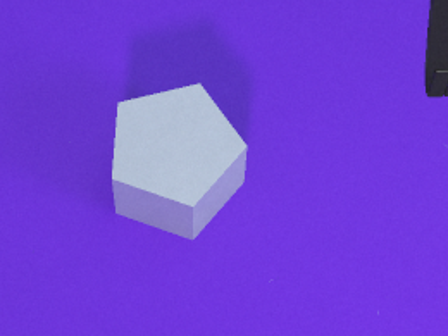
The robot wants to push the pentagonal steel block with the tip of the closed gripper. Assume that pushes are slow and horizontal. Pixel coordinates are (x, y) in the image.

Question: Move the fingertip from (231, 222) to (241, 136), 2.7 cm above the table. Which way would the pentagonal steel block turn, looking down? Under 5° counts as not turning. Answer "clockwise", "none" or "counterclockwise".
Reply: counterclockwise

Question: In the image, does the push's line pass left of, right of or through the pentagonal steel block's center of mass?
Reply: Right of it
